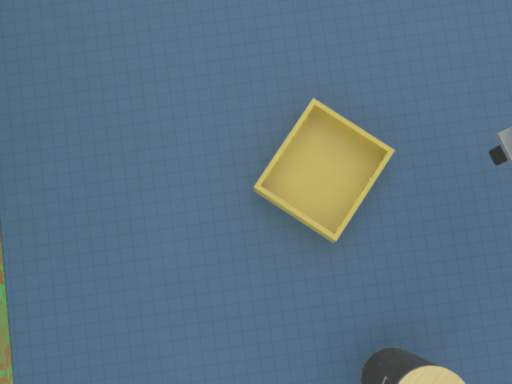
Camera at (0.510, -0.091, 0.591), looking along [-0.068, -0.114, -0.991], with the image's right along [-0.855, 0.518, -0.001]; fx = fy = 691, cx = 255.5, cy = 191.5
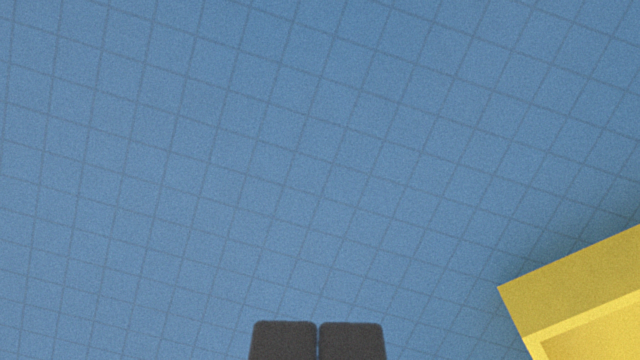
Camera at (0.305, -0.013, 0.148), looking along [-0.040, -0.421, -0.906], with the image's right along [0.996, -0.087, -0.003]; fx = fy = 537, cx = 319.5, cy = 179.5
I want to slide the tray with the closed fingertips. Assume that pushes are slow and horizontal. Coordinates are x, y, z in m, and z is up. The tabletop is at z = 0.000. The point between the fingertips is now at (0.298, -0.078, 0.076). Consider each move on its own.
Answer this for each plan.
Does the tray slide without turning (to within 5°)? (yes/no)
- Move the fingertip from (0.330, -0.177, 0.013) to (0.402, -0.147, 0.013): yes
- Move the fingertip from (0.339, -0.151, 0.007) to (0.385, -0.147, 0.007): yes
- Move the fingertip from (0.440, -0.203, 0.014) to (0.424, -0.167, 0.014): yes
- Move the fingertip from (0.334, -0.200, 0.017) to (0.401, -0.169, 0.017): no
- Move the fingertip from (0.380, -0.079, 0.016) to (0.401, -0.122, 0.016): yes
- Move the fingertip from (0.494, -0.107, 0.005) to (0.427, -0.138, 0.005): yes
